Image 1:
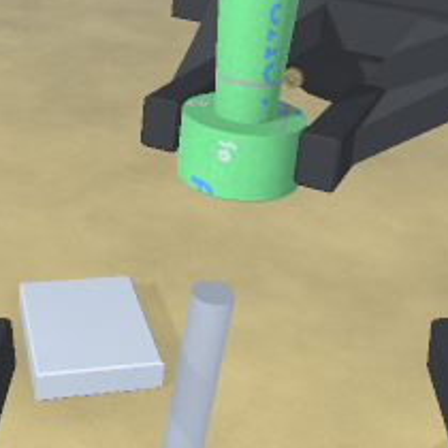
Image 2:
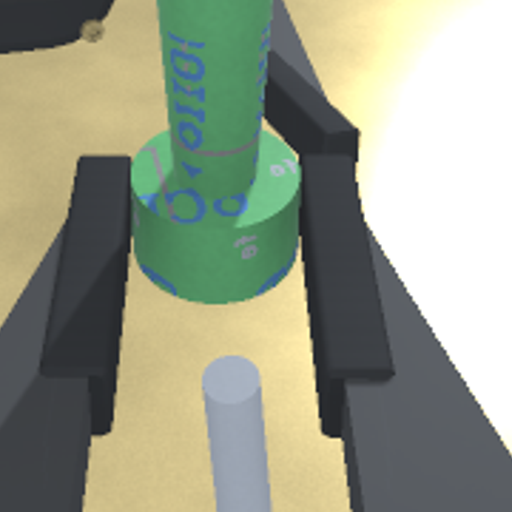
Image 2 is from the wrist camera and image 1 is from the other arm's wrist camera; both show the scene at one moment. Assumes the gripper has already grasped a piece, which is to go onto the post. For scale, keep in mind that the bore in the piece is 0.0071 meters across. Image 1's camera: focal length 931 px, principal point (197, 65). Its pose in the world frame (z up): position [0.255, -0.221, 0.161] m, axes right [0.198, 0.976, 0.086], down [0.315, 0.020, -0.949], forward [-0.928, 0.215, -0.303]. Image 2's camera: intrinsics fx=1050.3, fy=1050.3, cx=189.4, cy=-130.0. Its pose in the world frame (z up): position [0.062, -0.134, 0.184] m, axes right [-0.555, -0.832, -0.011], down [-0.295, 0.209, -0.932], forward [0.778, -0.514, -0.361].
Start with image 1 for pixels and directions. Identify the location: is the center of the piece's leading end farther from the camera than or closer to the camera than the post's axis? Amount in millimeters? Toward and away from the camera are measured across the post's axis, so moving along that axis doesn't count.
0.1 mm closer
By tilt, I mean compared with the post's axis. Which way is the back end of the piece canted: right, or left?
It's canted left.
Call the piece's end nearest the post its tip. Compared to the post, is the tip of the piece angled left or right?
Right.
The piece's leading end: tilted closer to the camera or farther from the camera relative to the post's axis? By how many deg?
1 degree closer
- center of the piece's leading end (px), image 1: (237, 176)
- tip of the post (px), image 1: (213, 292)
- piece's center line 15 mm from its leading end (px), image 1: (249, 76)
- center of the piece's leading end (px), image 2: (215, 244)
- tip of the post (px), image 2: (230, 378)
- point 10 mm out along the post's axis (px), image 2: (224, 312)
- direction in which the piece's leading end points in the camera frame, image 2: [0.01, 0.92, 0.38]
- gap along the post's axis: 19.6 mm
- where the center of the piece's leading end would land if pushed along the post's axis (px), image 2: (229, 378)
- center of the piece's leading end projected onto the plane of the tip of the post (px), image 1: (214, 293)
